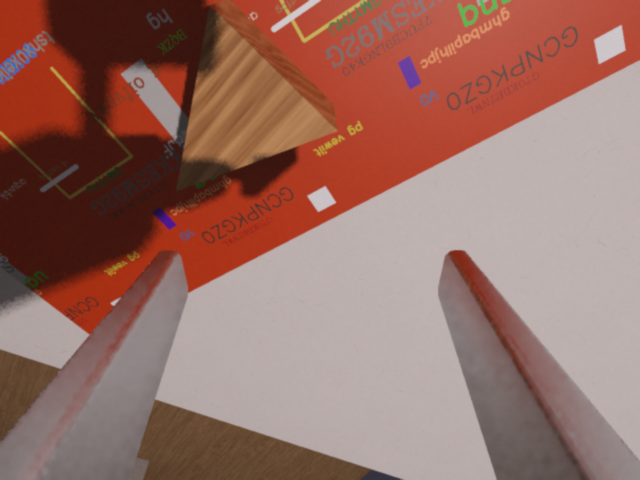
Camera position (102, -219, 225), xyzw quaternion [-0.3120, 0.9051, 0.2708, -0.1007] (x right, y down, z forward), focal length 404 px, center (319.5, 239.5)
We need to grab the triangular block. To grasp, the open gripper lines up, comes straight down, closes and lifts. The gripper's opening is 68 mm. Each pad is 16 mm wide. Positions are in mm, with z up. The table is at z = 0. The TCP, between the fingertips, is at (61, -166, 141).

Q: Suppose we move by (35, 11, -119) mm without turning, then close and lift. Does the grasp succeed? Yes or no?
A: No

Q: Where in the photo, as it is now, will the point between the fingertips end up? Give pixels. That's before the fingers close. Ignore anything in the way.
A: (244, 102)

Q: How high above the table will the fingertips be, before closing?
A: 22 mm

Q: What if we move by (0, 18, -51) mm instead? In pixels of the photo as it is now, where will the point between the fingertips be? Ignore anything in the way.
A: (285, 220)

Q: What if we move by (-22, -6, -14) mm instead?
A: (380, 267)

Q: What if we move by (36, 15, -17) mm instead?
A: (179, 207)

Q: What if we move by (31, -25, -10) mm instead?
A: (272, 113)

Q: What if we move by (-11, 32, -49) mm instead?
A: (287, 260)

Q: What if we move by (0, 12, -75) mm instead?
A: (296, 182)

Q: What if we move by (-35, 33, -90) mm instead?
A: (328, 237)

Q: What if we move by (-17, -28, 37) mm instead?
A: (488, 351)
